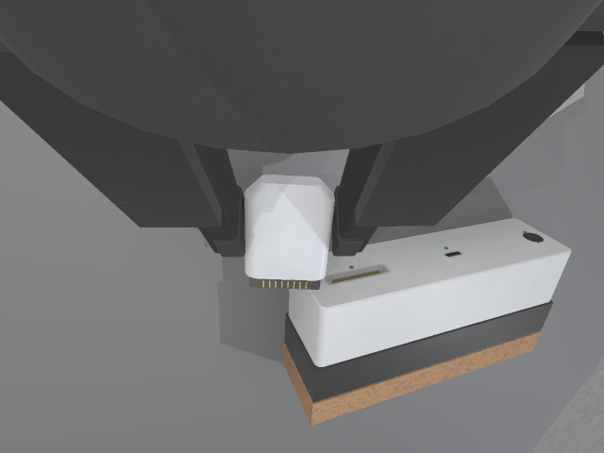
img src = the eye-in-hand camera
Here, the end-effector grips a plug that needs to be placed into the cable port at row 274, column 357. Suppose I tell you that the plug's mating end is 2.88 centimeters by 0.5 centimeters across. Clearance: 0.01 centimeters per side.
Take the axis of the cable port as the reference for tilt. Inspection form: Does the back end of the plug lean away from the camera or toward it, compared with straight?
The back end leans 3° toward the camera.
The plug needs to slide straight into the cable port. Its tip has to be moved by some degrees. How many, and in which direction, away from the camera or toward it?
3 degrees, toward the camera.
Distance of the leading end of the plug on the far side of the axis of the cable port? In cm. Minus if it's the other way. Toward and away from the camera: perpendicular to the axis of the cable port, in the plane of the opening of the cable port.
-1.3
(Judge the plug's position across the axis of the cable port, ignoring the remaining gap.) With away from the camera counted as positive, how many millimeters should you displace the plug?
13 mm
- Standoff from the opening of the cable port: 0.1 cm
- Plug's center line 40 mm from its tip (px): (289, 200)
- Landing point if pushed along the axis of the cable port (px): (284, 286)
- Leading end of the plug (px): (284, 284)
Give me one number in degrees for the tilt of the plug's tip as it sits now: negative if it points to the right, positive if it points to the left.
+2°
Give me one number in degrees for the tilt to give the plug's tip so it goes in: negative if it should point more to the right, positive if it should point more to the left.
-2°
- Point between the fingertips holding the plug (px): (288, 230)
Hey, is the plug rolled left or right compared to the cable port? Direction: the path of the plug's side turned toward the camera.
Left
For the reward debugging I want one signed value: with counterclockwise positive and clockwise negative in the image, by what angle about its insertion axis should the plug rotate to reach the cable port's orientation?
20°
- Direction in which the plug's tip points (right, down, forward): [-0.07, 0.84, 0.54]
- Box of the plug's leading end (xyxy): [249, 279, 319, 290]
